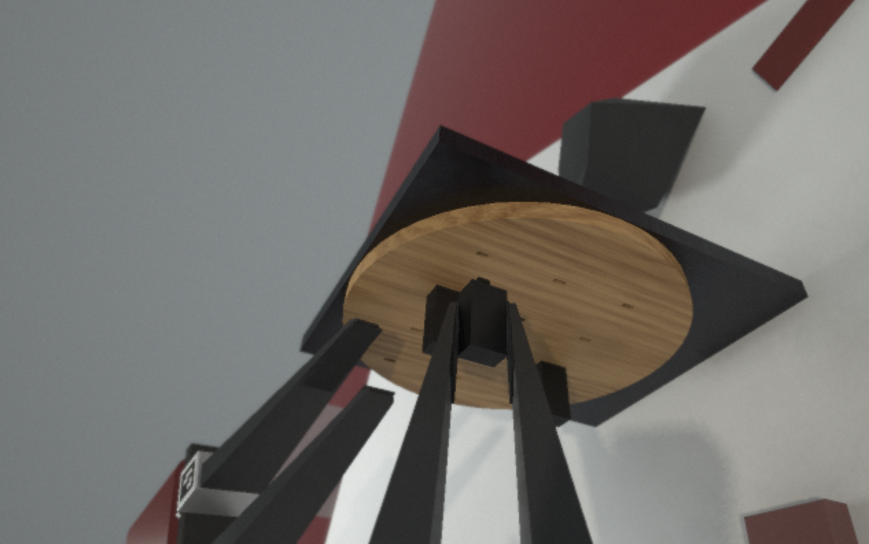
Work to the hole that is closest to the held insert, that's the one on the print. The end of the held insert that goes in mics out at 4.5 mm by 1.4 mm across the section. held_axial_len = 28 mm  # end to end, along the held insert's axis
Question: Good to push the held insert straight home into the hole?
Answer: Yes. It's lined up and straight, so push it straight in.
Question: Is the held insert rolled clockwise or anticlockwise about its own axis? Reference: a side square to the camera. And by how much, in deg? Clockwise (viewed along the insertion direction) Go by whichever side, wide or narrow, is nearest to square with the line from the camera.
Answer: Unclear from this view: probably between 40 deg clockwise and 1 deg clockwise. I'd look again from closer, or from another side.
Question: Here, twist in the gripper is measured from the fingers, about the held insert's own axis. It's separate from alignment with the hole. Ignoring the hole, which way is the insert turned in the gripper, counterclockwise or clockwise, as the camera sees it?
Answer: It's turned clockwise in the gripper.
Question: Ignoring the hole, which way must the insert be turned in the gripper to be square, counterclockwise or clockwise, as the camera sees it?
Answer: It must be turned counterclockwise in the gripper.
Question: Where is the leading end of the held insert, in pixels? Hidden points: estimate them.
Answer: (483, 279)
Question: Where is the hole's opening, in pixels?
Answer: (483, 255)
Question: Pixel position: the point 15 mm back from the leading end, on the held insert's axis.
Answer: (482, 319)
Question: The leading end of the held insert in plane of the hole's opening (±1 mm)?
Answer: No
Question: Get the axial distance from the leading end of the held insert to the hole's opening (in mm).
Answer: 10.2
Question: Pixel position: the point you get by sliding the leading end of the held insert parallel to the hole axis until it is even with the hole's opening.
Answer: (483, 254)
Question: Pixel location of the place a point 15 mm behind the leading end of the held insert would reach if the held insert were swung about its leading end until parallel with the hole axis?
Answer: (483, 319)
